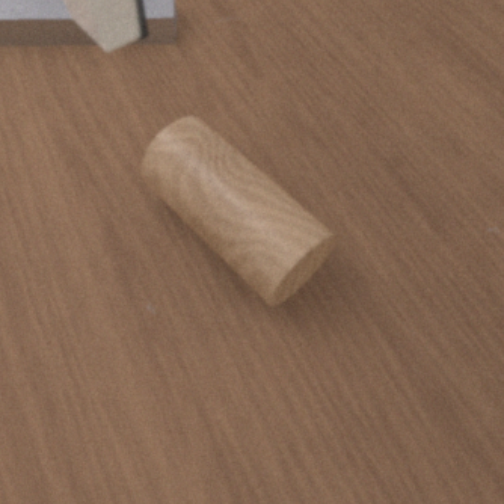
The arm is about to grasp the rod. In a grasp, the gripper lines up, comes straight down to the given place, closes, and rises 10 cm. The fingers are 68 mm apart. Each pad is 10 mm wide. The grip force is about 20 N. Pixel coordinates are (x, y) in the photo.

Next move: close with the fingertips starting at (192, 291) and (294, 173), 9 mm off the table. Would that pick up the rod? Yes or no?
Yes
